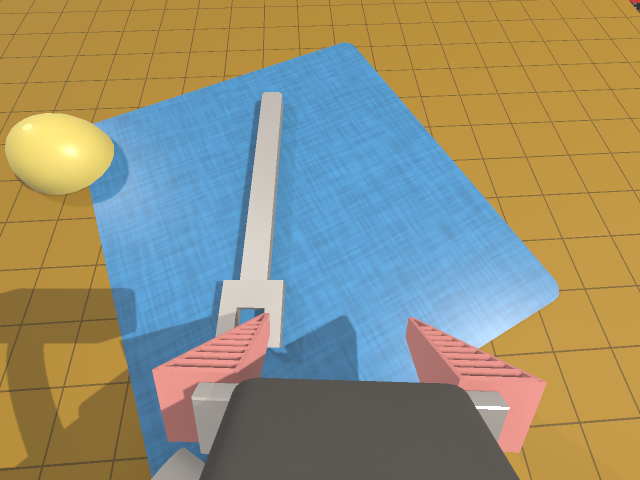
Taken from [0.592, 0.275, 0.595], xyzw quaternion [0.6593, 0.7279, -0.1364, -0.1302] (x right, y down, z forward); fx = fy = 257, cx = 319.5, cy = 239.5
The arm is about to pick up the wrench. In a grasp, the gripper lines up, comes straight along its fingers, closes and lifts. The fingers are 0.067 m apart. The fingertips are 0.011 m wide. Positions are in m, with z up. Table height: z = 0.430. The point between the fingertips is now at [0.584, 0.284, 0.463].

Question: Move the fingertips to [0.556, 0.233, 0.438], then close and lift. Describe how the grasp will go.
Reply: It's held firmly, and lifts cleanly.

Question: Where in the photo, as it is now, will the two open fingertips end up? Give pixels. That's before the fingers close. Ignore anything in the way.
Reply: [202, 271] and [309, 275]
